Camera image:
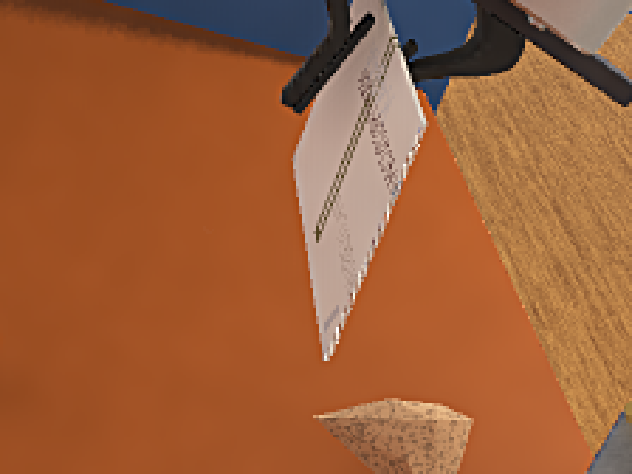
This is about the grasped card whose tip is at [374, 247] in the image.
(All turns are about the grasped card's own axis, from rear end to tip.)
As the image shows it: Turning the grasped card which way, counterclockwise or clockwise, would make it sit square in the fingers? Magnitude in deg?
clockwise, 16°
